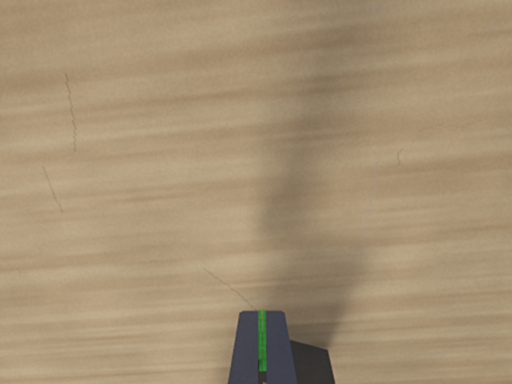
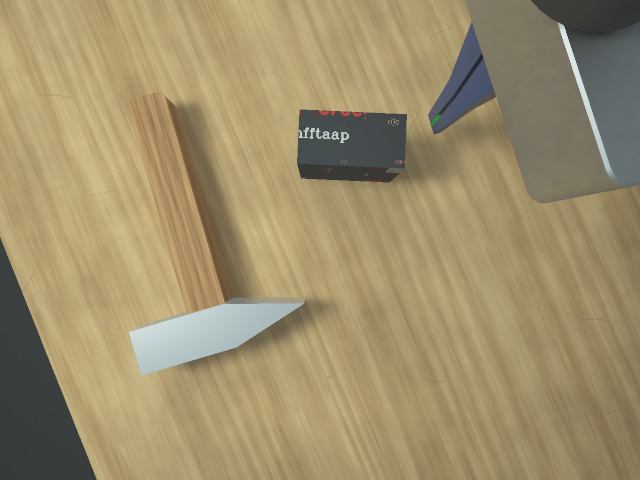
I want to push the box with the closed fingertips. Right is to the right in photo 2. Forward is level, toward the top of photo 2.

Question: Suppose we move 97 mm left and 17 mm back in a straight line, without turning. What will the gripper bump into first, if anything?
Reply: The box
